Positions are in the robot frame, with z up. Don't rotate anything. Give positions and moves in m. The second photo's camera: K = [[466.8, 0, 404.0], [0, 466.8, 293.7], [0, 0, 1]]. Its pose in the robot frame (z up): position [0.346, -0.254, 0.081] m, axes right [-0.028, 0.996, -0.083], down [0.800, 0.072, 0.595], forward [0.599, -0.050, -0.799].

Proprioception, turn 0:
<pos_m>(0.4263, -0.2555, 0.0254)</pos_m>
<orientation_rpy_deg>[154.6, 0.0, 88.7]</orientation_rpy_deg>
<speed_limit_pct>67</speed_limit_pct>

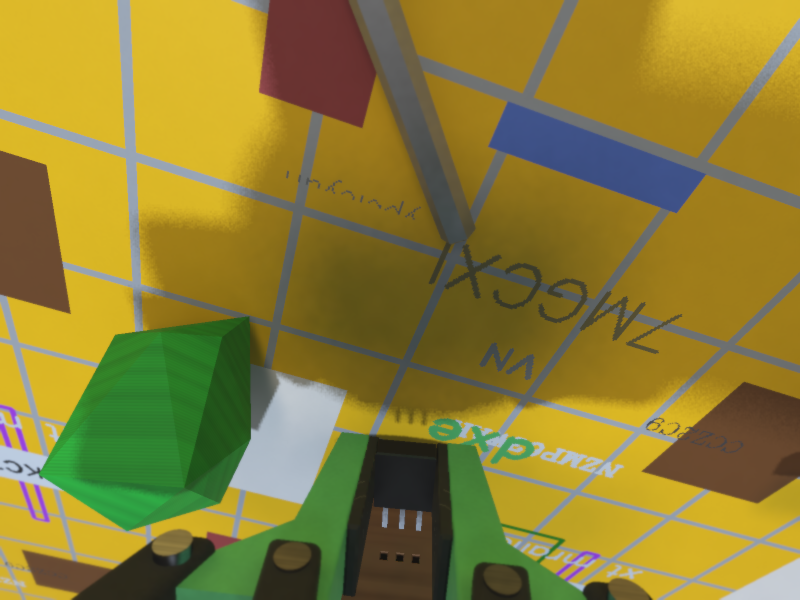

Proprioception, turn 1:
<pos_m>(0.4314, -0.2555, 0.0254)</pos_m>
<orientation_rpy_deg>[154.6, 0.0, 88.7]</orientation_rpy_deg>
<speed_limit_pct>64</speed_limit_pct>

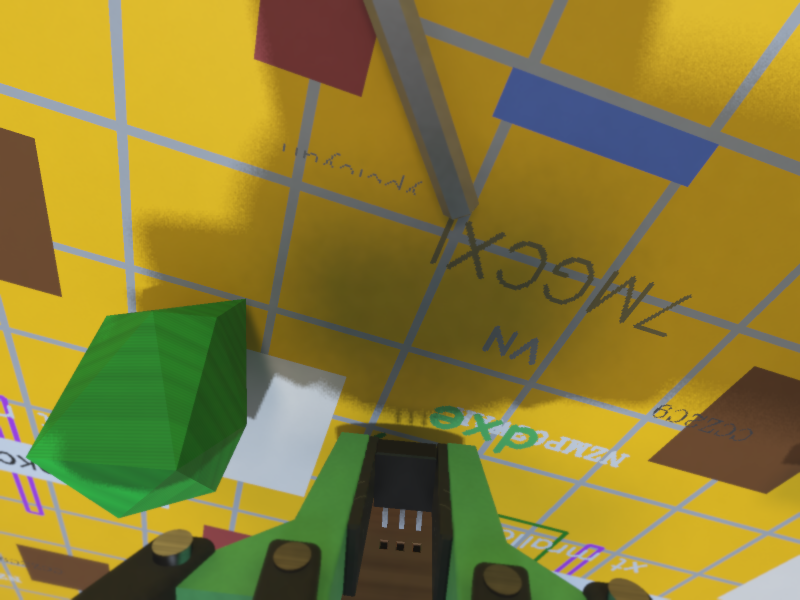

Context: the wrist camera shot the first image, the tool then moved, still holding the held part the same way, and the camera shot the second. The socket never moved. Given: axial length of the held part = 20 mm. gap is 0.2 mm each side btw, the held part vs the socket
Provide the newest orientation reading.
[154.6, 0.0, 88.7]
